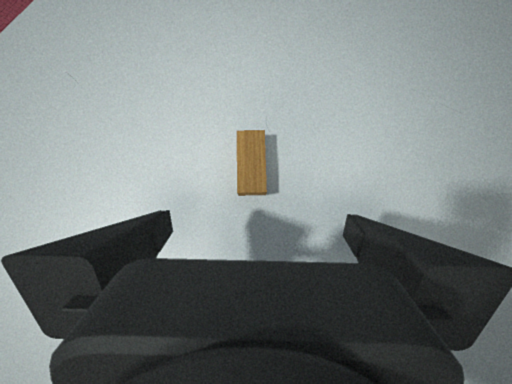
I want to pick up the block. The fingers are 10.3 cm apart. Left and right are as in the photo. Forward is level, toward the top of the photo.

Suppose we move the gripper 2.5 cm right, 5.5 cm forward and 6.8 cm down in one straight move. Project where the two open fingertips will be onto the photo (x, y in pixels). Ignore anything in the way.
(230, 167) and (337, 169)

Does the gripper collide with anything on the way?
Yes.
